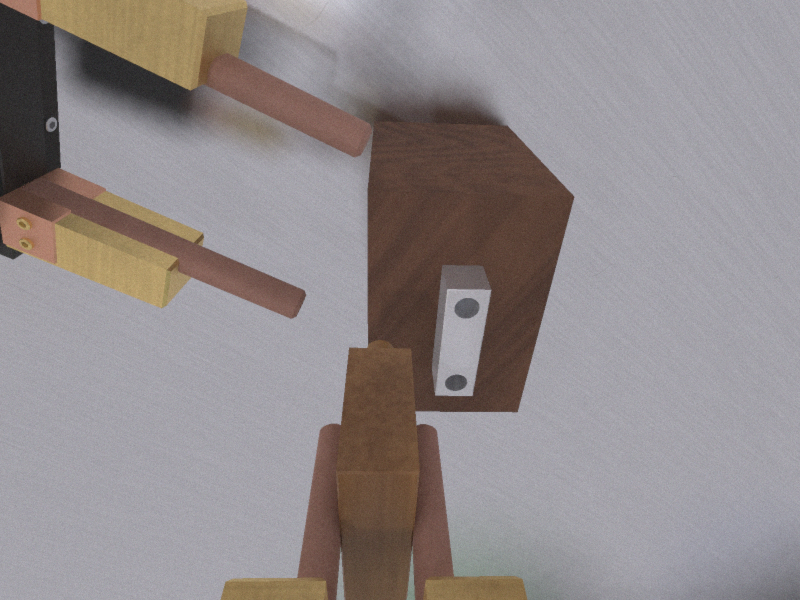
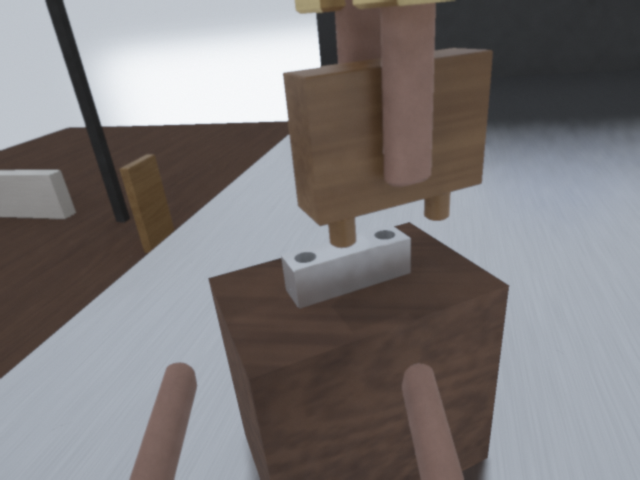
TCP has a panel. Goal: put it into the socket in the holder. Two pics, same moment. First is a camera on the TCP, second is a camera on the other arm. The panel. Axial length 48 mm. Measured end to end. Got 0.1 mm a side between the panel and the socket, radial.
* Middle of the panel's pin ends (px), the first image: (379, 390)
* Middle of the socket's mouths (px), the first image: (461, 347)
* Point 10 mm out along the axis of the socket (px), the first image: (465, 367)
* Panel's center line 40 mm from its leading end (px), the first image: (377, 512)
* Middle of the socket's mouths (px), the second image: (346, 245)
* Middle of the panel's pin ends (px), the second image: (391, 229)
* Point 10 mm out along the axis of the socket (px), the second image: (344, 221)
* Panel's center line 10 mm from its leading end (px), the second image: (391, 198)
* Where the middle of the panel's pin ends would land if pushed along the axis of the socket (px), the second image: (392, 277)
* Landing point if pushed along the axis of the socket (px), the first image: (380, 353)
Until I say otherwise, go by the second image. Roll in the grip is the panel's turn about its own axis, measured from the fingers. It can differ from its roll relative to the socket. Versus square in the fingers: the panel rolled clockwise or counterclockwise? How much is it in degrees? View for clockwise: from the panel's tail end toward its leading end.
0°
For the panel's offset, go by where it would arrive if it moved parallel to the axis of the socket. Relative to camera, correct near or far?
Far
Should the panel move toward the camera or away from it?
away
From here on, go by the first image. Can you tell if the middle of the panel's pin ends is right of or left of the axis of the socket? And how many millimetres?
Left, 28 mm
